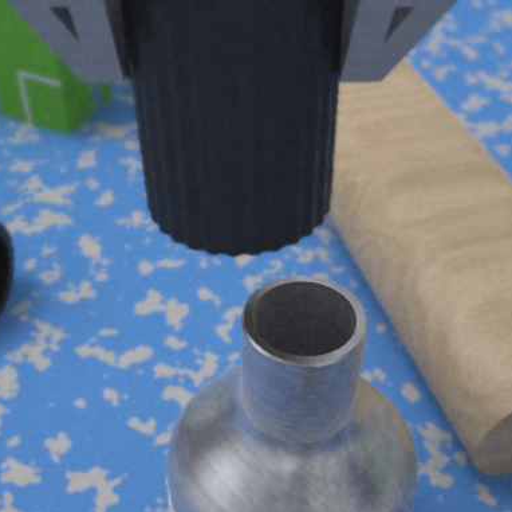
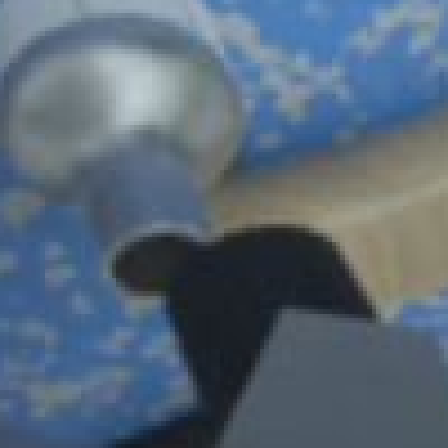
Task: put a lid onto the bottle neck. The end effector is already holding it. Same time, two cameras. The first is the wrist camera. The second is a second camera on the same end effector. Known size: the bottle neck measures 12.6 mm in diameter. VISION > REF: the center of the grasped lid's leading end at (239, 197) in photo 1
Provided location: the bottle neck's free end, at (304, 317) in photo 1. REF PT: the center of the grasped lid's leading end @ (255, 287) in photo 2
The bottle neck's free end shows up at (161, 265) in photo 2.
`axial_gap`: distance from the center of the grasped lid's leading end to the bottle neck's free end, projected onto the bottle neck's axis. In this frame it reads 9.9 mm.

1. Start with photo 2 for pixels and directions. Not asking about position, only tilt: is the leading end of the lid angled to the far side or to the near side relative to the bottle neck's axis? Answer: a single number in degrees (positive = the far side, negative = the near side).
1
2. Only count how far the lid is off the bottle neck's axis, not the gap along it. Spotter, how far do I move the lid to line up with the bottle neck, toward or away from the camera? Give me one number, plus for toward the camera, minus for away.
-4 mm
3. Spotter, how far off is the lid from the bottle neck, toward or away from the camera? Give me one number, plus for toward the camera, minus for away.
+4 mm
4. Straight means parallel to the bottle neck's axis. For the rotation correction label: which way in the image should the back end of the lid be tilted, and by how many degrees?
Left, 2°
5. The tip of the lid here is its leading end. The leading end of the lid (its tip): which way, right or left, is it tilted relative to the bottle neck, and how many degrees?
Left, 2°
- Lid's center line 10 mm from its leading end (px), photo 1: (236, 103)
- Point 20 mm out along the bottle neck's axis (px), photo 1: (320, 145)
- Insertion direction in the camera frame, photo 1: [0.00, 0.69, 0.72]
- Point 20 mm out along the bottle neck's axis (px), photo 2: (211, 412)
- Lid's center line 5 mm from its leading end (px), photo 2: (272, 322)
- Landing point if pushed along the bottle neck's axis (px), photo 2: (228, 220)
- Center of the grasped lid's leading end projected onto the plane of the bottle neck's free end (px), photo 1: (238, 272)
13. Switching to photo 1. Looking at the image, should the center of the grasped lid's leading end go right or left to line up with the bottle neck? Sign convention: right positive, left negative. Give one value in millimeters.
7
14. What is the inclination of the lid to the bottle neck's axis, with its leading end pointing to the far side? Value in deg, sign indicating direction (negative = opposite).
-1
